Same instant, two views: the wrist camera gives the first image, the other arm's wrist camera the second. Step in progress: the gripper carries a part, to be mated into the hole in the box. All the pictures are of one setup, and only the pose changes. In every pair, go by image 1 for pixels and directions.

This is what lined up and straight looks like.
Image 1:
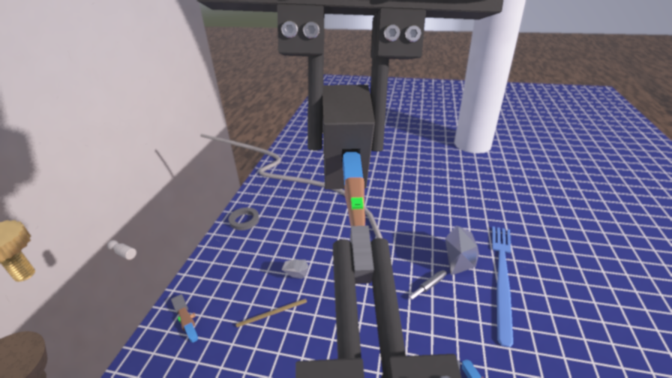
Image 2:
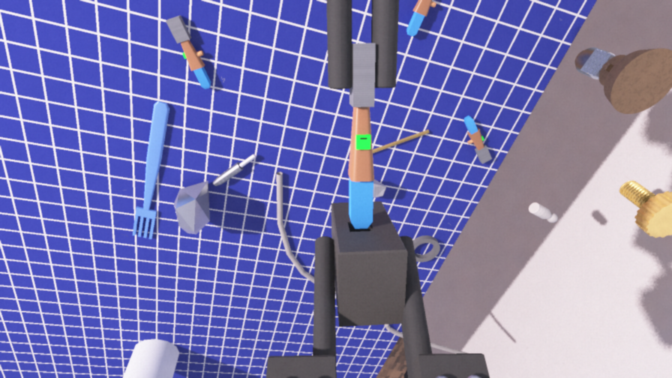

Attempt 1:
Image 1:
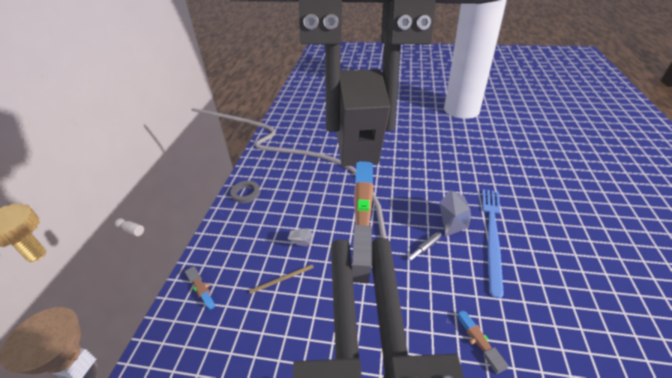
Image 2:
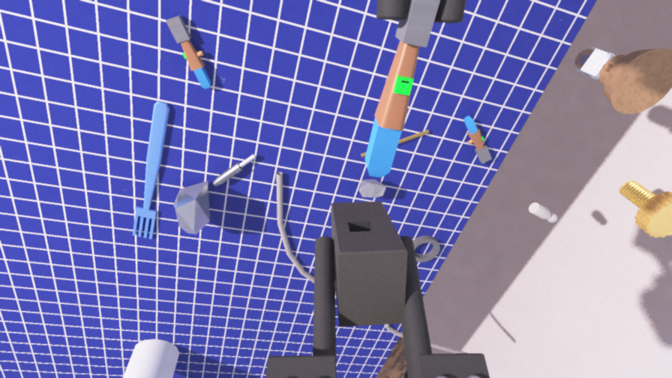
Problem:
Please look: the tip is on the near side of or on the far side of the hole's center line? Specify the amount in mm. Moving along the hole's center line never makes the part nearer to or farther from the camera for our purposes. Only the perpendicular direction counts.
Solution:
Near side, 2.4 mm
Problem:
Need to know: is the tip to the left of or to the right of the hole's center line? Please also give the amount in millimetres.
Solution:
Left, 3.6 mm
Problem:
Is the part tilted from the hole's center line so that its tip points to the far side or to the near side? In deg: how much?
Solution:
Far side, 14.5 degrees
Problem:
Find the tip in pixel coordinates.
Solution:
(364, 165)
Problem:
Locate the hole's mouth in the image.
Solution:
(367, 135)
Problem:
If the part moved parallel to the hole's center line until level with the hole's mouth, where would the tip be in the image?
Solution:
(358, 133)

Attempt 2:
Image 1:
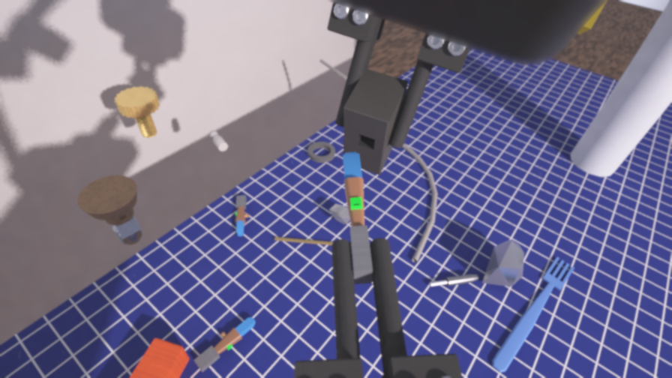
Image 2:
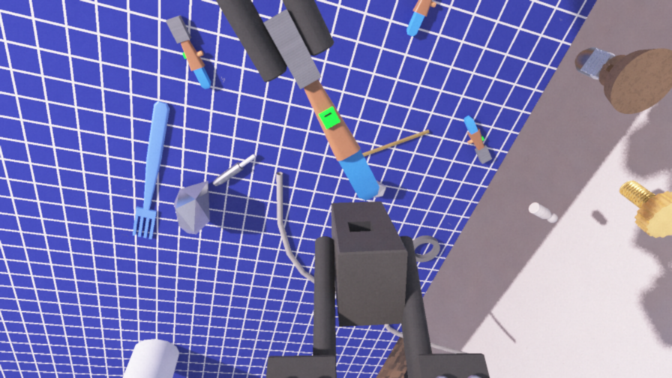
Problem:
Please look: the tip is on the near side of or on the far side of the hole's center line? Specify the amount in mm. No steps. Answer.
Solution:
Near side, 4.0 mm
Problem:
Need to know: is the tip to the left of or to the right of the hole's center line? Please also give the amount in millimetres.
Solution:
Left, 3.3 mm
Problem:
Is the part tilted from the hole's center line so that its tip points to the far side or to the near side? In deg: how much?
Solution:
Far side, 16.4 degrees
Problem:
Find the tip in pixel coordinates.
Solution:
(350, 155)
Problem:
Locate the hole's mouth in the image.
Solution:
(366, 142)
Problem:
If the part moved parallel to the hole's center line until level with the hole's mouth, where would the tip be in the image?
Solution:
(362, 133)
